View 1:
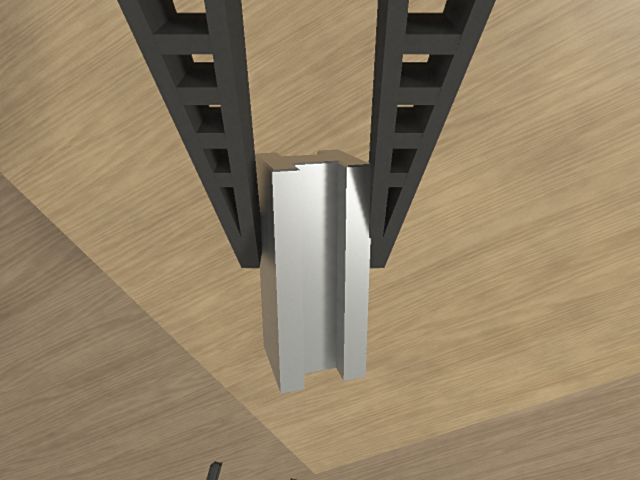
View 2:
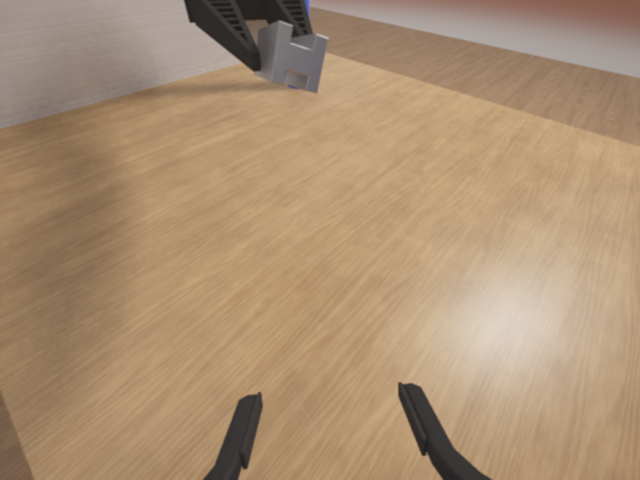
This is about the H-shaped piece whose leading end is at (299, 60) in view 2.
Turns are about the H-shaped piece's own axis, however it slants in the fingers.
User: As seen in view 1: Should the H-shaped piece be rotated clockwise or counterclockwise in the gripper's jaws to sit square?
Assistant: clockwise
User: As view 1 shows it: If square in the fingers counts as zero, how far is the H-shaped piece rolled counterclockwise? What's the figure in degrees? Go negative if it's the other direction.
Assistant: +18
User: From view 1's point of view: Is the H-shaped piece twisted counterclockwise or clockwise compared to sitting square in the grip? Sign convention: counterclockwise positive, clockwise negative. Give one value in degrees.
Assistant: +18
